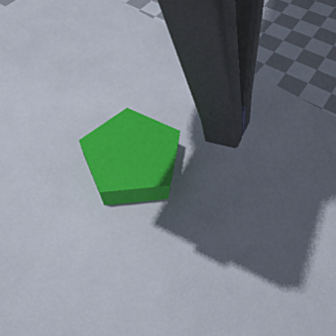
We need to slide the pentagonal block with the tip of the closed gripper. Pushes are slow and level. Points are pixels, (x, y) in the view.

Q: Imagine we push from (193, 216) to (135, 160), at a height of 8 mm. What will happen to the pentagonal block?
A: It slides along with almost no turn.
